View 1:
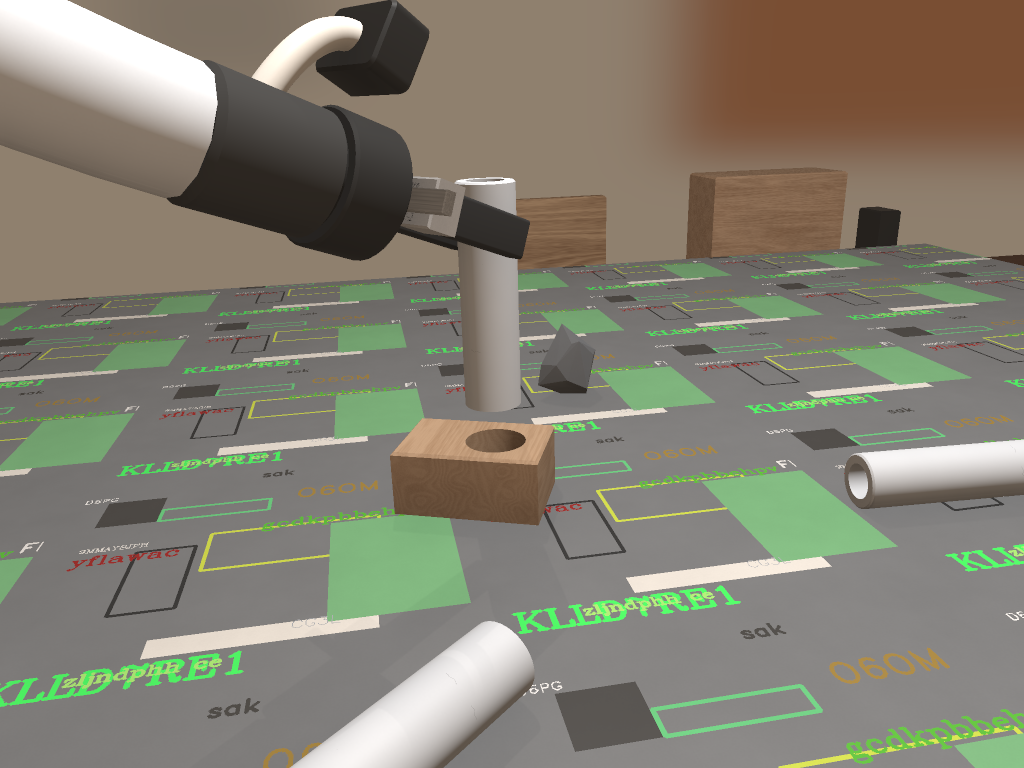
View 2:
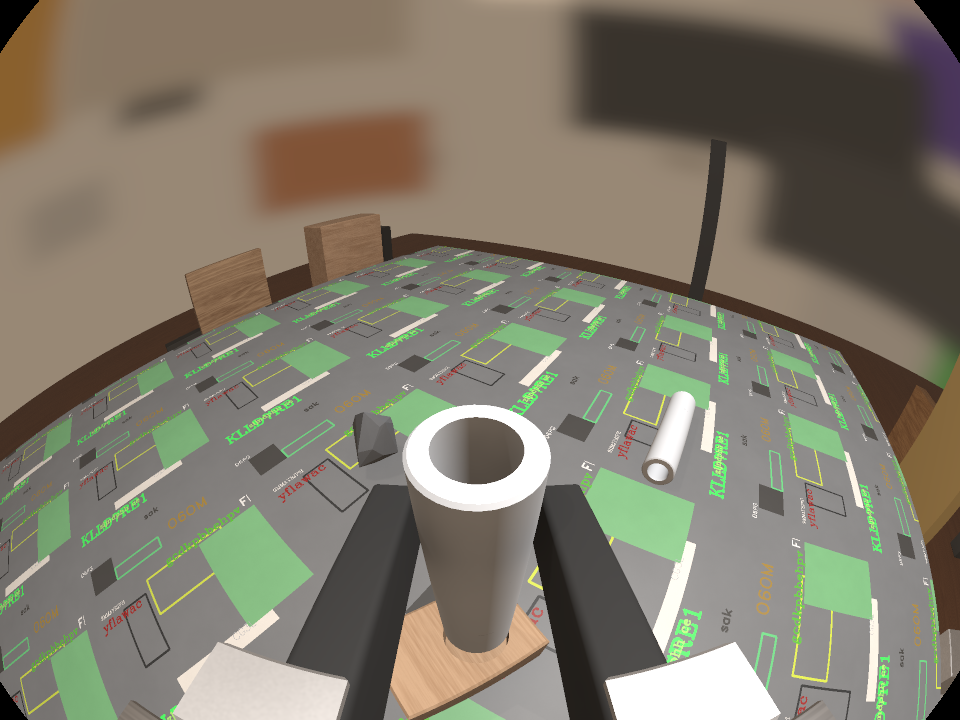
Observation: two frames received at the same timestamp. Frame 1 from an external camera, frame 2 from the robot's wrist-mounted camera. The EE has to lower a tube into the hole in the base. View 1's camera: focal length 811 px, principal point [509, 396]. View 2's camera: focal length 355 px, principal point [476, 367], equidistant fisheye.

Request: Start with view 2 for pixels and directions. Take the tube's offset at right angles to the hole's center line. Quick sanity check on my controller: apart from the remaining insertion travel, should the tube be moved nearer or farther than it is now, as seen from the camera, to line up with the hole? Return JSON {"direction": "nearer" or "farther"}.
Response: {"direction": "farther"}

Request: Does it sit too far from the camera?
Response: No.

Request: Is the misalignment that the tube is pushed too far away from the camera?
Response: No
